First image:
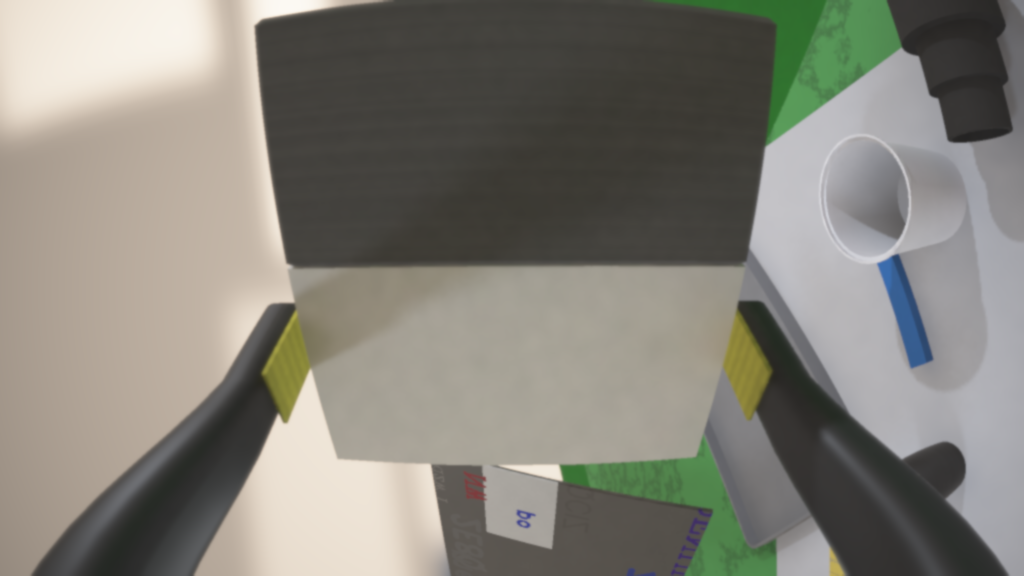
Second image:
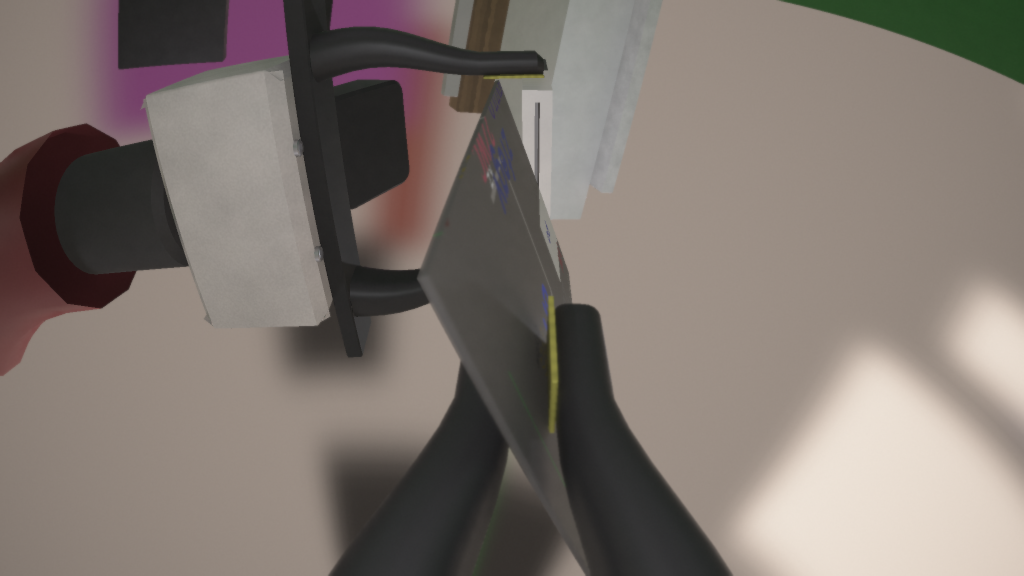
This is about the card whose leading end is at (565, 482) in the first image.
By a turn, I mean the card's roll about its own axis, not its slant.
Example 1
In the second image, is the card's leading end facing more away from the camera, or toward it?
away
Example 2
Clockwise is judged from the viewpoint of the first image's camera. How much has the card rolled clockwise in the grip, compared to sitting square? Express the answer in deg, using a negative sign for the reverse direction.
19
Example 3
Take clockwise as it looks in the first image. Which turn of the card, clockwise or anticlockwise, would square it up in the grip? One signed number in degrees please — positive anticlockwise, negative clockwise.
19
